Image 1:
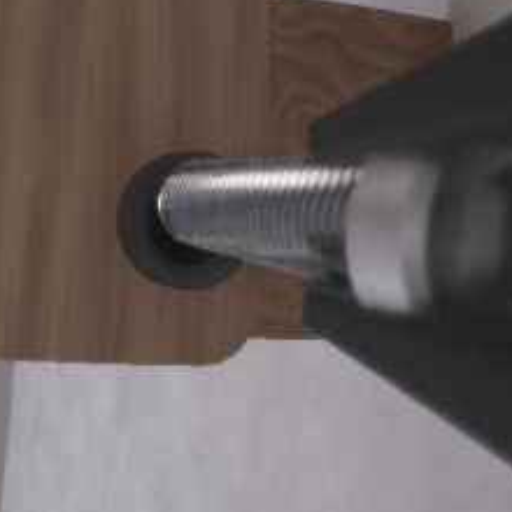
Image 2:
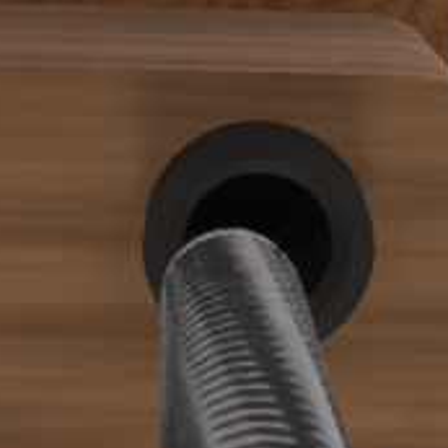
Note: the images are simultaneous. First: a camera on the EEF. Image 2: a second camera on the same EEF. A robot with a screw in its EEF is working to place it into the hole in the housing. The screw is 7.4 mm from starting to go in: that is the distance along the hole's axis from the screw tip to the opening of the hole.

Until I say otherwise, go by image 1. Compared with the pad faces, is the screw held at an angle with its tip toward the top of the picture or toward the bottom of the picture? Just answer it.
up

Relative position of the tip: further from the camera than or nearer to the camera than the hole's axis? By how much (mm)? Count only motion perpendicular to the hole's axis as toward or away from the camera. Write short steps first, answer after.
Image 1: tip at (196, 203), hole at (195, 221)
Image 2: tip at (230, 293), hole at (258, 249)
Let g be the gap along the axis, d the offset away from image 1's camera, and s the offset downward in image 1
s ≈ -3.4 mm
In image 1 it looks 0.0 mm out along the axis: 0.37 g + 0.93 d + 0.03 s = 0.0
In image 2 it looks 4.5 mm out along the axis: 0.3 g - 0.95 d + 0.12 s = 4.5
Solving: g = 7.4 mm, d = -2.8 mm
=> 2.8 mm nearer
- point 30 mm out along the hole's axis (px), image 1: (262, 225)
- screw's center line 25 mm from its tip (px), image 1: (254, 209)
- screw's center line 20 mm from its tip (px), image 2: (240, 358)
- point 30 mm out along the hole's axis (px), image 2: (268, 341)
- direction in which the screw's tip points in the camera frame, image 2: [-0.05, -0.23, 0.97]
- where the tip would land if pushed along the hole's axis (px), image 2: (229, 273)
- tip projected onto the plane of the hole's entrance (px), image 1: (182, 202)

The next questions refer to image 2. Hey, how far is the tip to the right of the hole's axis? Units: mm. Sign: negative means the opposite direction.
-3.6
